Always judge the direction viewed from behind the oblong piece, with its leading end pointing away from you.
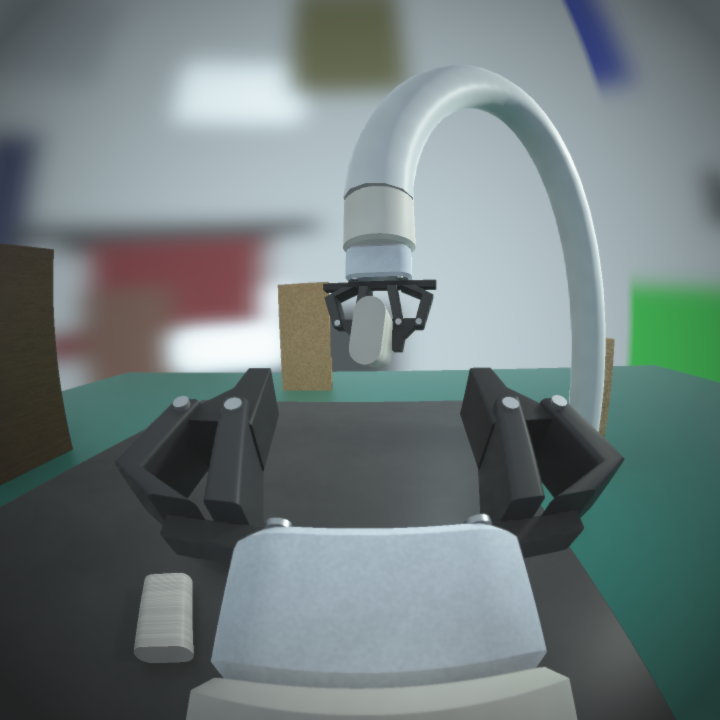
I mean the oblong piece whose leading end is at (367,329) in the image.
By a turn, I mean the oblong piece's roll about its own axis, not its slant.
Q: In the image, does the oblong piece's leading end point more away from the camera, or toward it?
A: toward
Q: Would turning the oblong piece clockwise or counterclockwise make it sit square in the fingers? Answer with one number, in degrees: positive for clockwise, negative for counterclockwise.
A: 7
